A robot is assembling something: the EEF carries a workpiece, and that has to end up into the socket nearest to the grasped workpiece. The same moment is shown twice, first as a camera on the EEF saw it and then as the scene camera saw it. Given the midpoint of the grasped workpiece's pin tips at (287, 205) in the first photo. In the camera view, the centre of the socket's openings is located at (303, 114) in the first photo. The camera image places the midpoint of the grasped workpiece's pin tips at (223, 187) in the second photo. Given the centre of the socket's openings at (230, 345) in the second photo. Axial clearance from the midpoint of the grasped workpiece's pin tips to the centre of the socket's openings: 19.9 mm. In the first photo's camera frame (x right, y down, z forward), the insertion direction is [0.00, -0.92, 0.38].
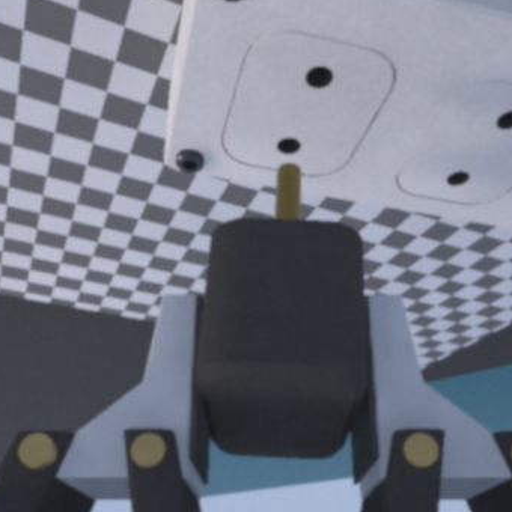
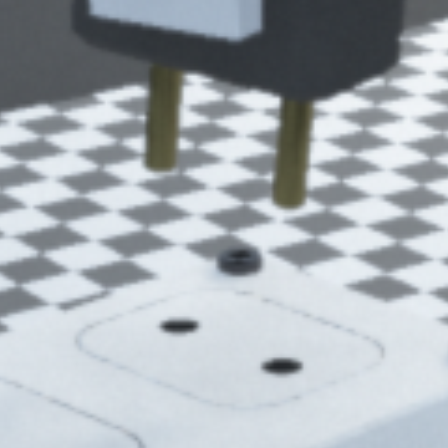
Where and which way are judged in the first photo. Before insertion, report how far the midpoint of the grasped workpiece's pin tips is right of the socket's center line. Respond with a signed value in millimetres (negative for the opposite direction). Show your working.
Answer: Tip at (287, 205), socket at (303, 114)
Gap along the axis ≈ 19.9 mm
Pushed straight in, it lands at (286, 124)
Its miss has a component of 17.0 px left
Scale that way ≈ 4.96 px/mm
Offset = 17.0 / 4.96 = 3.4 mm
=> -3.4
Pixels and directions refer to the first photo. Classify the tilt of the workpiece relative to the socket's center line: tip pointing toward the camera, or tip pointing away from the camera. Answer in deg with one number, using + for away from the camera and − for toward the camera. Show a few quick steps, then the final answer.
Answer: Tip at (287, 205)
30 mm back along its center line: (281, 344)
If it were straight, that would be at (289, 350)
The difference has a component of 5.7 px toward the camera
At about 2.27 px/mm, that's 5.7 / 2.27 = 2.5 mm
Its tail end leans asin(2.5 / 30) = 5° that way, so its tip points away from the camera
=> 5
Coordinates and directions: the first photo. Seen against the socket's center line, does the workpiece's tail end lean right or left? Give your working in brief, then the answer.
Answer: Tip at (287, 205)
30 mm back along its center line: (281, 344)
If it were straight, that would be at (289, 350)
The difference has a component of 7.5 px left
At about 5.86 px/mm, that's 7.5 / 5.86 = 1.3 mm
Its tail end leans asin(1.3 / 30) = 2° that way, so its tip points right
=> Left
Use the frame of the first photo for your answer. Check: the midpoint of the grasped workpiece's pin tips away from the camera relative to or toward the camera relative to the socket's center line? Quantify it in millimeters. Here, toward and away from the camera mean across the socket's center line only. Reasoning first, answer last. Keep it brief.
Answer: The first photo: tip at (287, 205), socket at (303, 114)
The second photo: tip at (223, 187), socket at (230, 345)
Let g be the gap along the axis, d the offset away from the first photo's camera, and s the offset to the right in the first photo
s ≈ -3.4 mm
In the first photo it looks 16.1 mm out along the axis: 0.72 g + 0.69 d + 0.01 s = 16.1
In the second photo it looks -0.6 mm across the axis (right is positive): -0.88 d - 0.47 s = -0.6
Solving: g = 20.0 mm, d = 2.5 mm
=> Away, 2.5 mm
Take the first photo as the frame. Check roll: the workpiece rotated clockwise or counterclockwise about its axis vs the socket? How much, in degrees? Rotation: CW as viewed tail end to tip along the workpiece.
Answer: Counterclockwise, 15°
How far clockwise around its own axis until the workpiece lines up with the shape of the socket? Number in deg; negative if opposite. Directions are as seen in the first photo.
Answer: 15
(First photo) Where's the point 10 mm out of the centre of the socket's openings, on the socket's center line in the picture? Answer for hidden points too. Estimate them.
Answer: (304, 154)
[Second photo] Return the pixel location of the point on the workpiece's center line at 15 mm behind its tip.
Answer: (232, 74)
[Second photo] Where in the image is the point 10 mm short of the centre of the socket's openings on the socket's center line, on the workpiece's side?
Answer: (229, 272)
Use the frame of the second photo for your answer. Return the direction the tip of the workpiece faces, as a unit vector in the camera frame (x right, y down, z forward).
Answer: [-0.12, 0.93, 0.34]
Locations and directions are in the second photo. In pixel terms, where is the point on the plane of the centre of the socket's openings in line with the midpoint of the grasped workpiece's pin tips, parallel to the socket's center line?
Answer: (225, 333)
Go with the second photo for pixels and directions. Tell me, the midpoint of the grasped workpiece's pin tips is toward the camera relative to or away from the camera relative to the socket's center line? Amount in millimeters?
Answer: Away, 4.2 mm
